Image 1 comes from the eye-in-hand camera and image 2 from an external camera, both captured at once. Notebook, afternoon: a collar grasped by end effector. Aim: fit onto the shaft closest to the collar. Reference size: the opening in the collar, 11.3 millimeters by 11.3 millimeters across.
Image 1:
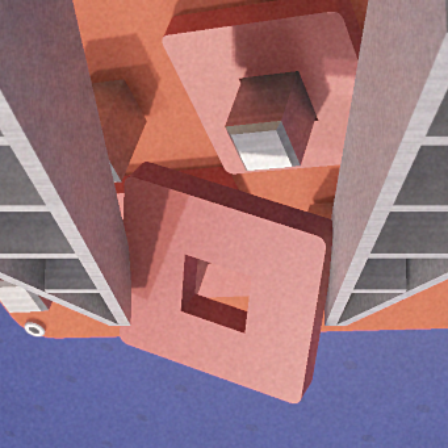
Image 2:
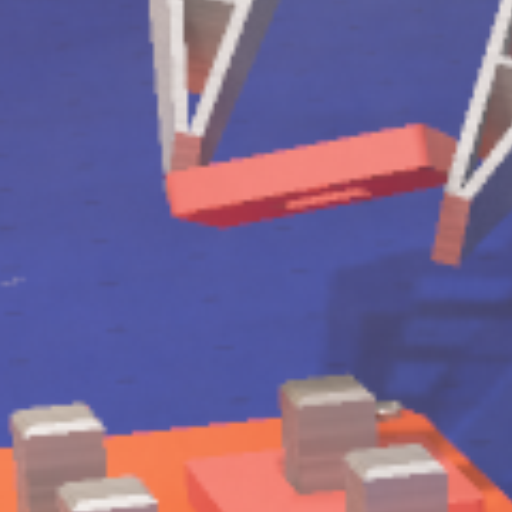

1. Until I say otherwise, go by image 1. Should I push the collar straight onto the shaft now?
No. Tilt the collar's tail end 12.8° to the right and 13.4° further from the camera, pivoting on its leading end. Turn it 21.0° anticlockwise, as seen from its tail end. Move the collar 2 mm to the left and 3 mm nearer to the camera. Then slide it straight on.
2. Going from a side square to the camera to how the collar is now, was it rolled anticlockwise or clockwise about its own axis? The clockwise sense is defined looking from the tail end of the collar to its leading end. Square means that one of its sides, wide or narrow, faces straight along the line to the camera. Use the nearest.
anticlockwise
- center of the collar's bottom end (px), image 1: (229, 276)
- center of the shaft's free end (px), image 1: (261, 150)
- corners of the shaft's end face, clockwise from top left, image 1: (230, 134), (276, 130), (291, 166), (247, 170)
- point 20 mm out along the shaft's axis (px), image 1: (231, 238)
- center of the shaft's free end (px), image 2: (326, 385)
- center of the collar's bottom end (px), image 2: (321, 199)
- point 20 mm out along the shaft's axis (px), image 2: (319, 234)
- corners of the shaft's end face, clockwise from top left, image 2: (288, 380), (350, 374), (365, 389), (302, 396)
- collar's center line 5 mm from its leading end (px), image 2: (314, 160)
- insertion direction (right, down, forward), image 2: [0.05, 0.95, 0.30]
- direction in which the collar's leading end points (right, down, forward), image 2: [0.18, 0.98, 0.01]
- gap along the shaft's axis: 25 mm
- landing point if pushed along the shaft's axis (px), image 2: (330, 391)
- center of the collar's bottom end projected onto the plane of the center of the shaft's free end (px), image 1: (266, 164)
